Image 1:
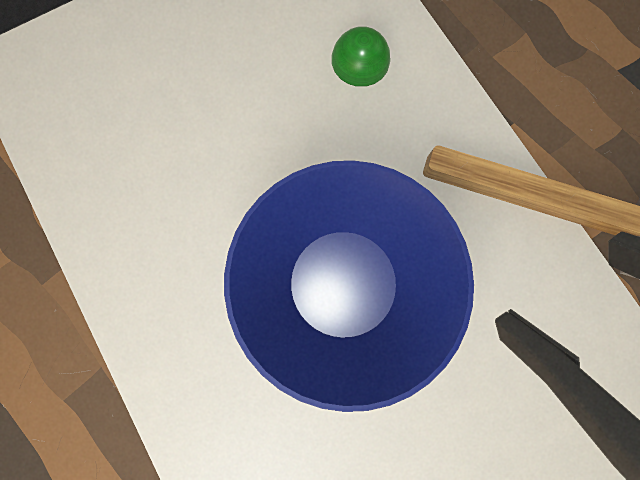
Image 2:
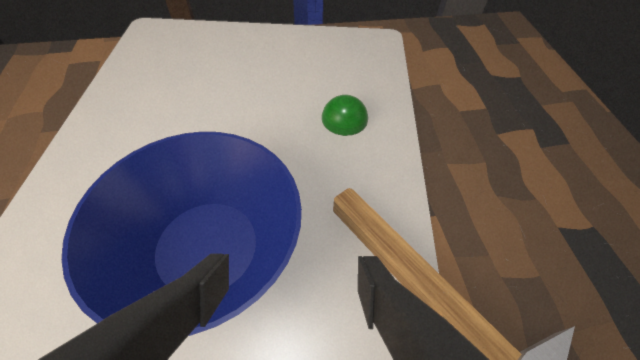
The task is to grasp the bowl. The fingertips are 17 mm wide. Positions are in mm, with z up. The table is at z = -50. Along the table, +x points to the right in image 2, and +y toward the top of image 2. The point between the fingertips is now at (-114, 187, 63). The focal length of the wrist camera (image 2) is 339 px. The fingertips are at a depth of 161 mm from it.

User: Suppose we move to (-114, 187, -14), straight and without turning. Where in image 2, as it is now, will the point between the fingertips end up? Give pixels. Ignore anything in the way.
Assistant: (298, 313)

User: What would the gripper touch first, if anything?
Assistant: The bowl
